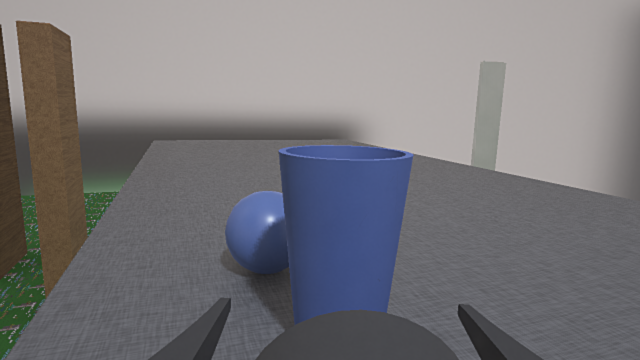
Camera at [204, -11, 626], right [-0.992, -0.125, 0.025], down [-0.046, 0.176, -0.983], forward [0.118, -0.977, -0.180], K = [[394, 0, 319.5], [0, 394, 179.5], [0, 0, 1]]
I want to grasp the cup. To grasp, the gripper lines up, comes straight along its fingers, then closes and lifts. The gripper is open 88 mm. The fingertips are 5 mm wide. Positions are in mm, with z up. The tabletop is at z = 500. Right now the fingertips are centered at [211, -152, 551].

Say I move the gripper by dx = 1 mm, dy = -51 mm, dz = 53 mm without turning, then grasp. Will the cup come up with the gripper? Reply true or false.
true

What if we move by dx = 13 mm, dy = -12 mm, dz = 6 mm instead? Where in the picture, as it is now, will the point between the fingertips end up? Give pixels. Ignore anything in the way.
[315, 277]

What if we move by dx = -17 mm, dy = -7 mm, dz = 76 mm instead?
[397, 108]

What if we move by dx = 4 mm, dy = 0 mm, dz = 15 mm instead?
[335, 269]

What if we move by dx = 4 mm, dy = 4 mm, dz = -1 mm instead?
[331, 311]

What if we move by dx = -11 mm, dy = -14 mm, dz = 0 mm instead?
[373, 292]

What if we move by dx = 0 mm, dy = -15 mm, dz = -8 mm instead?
[345, 306]

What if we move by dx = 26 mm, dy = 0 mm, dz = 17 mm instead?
[278, 260]

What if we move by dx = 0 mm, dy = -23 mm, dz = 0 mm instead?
[347, 280]
